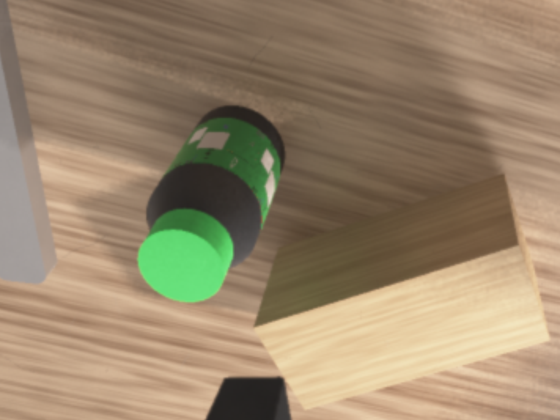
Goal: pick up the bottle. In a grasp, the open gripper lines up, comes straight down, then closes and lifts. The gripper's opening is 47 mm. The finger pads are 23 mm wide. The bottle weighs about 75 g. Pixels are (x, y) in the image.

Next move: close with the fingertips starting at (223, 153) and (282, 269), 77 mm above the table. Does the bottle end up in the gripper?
No
